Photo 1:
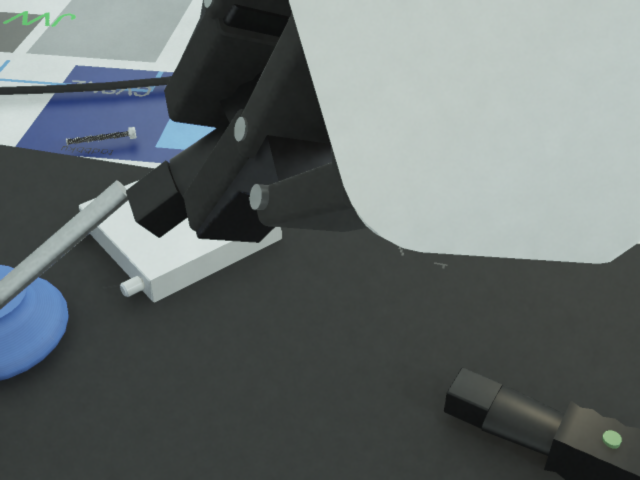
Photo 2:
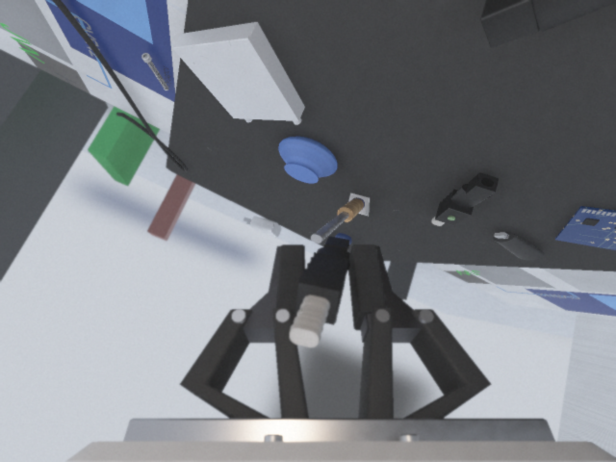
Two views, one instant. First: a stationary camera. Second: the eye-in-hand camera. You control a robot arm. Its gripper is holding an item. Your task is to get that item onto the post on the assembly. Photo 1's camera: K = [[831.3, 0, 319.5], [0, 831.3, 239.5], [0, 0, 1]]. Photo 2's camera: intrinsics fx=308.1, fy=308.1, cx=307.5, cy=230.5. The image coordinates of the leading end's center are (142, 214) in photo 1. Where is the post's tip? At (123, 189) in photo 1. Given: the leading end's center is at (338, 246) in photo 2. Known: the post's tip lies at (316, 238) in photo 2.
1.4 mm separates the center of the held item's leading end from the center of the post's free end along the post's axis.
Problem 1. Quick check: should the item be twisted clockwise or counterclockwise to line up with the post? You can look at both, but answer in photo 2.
clockwise
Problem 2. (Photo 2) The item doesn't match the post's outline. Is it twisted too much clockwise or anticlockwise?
anticlockwise
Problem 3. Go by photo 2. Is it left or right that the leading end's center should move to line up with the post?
Left
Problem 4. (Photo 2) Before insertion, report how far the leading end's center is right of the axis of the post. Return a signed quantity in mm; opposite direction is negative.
+12
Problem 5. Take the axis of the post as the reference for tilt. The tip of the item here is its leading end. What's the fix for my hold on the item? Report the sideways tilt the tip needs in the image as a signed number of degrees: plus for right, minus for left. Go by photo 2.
7°
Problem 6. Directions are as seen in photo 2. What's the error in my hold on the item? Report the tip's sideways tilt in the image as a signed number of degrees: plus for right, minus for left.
-7°
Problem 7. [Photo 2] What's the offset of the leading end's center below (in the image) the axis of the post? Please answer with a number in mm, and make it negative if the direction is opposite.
+2
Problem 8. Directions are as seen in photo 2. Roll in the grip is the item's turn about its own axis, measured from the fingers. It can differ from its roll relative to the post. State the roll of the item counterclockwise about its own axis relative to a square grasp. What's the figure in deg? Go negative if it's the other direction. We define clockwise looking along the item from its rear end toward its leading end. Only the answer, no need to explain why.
-7
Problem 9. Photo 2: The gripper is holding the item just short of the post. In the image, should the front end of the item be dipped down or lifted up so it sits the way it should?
down
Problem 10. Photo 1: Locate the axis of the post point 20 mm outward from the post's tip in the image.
(186, 135)
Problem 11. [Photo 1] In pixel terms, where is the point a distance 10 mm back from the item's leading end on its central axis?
(176, 189)
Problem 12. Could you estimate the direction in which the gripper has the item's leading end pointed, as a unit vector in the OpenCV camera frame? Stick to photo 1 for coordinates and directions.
[-0.80, 0.57, 0.18]
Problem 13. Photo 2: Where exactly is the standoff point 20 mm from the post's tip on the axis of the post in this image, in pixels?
(302, 250)
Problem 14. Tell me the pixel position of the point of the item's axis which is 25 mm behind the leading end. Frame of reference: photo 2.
(330, 266)
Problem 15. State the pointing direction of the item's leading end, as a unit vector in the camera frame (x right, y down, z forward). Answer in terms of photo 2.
[0.22, -0.29, 0.93]
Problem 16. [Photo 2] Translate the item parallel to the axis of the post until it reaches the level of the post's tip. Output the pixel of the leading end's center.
(338, 245)
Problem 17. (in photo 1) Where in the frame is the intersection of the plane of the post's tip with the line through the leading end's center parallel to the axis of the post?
(137, 218)
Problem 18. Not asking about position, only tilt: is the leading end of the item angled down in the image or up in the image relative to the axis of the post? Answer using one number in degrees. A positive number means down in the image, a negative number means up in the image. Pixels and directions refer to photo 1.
-3
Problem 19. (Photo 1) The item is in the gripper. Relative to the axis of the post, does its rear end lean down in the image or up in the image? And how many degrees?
Down, 3°
